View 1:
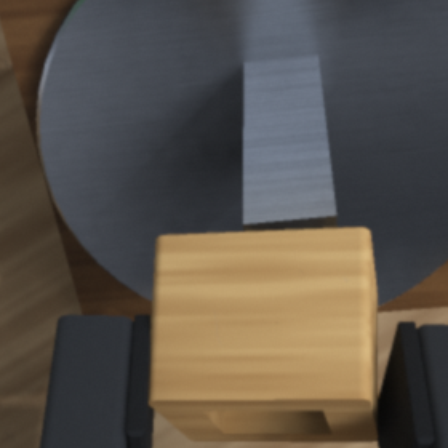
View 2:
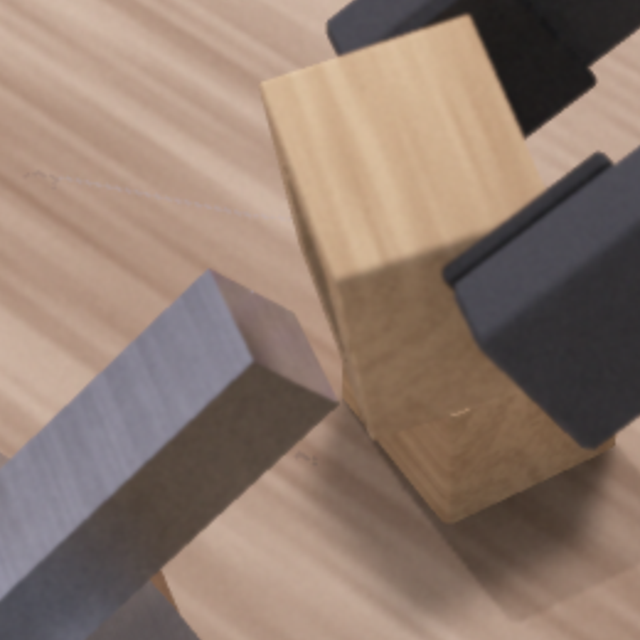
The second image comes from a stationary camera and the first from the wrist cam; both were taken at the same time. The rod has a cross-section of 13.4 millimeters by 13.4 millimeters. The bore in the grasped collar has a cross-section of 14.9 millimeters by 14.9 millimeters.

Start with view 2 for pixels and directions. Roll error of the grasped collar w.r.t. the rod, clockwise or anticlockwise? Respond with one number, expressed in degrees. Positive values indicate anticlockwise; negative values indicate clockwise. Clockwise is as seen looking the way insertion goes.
3
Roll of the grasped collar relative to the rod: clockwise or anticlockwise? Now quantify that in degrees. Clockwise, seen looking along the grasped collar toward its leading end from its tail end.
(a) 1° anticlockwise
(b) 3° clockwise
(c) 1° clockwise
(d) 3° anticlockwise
d
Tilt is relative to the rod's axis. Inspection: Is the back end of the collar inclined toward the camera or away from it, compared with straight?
The back end is inclined 22° away from the camera.
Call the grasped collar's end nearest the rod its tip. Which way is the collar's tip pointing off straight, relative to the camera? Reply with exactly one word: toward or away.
toward
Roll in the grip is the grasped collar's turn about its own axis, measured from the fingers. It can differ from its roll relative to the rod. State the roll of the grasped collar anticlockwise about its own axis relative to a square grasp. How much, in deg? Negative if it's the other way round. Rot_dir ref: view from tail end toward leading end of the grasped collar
13
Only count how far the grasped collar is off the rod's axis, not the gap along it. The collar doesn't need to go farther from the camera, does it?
Yes, it does.
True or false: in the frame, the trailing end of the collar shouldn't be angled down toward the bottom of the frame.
True
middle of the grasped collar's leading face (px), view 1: [274, 268]
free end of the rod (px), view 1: [292, 257]
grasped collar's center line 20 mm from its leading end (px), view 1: [270, 413]
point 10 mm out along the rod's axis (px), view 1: [295, 300]
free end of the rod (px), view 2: [274, 336]
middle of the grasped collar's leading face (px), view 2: [315, 263]
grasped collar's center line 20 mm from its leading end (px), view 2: [510, 199]
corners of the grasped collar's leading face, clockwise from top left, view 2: [256, 77], [334, 286], [373, 446], [298, 242]
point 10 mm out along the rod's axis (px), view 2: [343, 270]
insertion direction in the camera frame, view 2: [-0.68, 0.66, 0.33]
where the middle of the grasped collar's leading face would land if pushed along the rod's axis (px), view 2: [242, 332]
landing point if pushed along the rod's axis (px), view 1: [272, 224]
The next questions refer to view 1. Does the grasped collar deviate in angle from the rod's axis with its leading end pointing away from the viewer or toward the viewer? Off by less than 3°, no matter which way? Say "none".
toward
